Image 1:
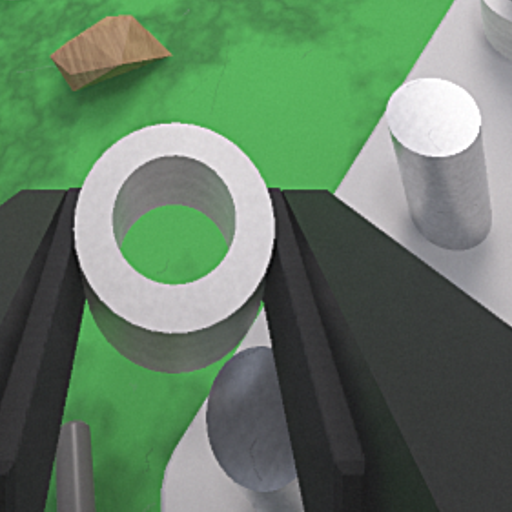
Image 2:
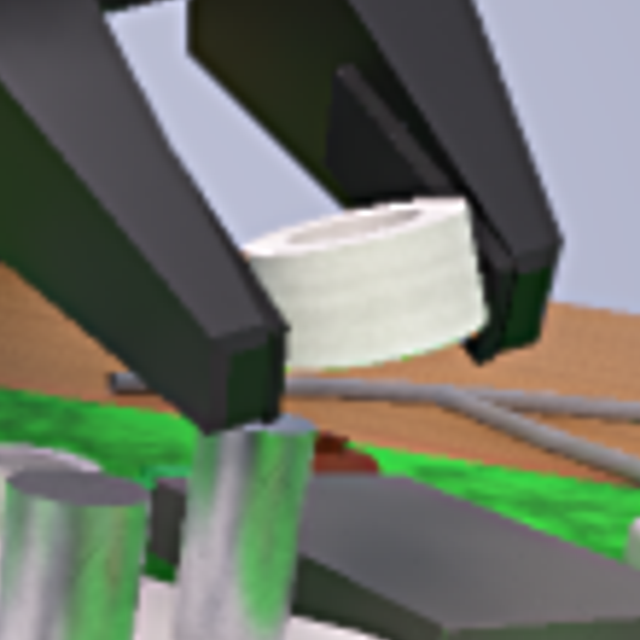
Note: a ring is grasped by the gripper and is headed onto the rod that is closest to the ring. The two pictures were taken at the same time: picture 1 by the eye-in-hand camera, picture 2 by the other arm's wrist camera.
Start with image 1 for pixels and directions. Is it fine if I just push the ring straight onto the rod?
Not yet. Tilt the ring's tail end 18.1° left and 4.2° up in the image, pivoting on its leading end. Move the ring 6.2 mm right and 11.1 mm down in the image. Then push it straight on.
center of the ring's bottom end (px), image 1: (174, 262)
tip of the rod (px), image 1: (260, 413)
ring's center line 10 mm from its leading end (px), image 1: (174, 221)
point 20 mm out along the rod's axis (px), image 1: (206, 331)
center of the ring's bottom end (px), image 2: (375, 340)
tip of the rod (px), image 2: (257, 419)
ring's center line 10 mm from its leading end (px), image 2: (356, 240)
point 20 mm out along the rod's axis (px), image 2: (283, 226)
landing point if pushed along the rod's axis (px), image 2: (359, 447)
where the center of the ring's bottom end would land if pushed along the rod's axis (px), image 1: (201, 305)
